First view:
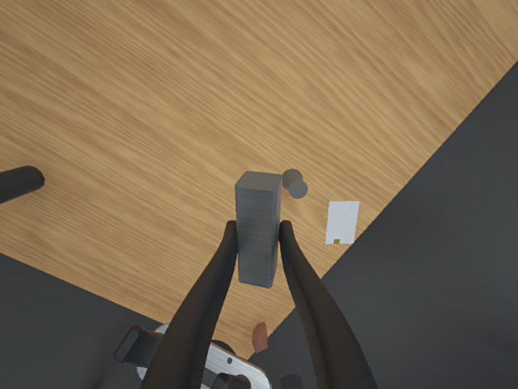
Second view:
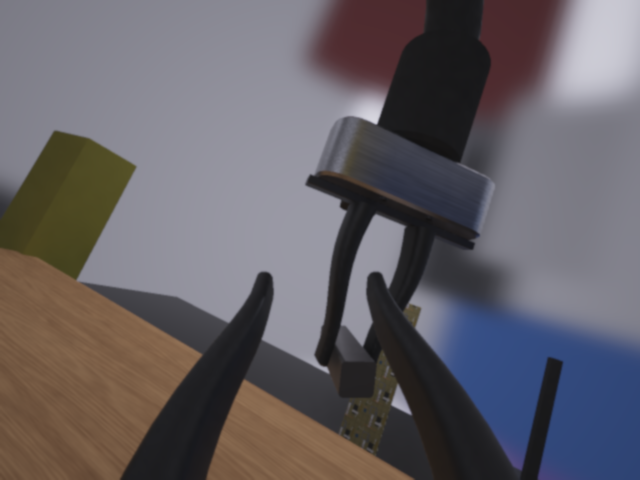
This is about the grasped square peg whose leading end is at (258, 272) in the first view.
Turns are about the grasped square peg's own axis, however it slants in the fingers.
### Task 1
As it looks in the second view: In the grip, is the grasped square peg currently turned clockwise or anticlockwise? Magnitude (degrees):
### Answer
Anticlockwise, 14°
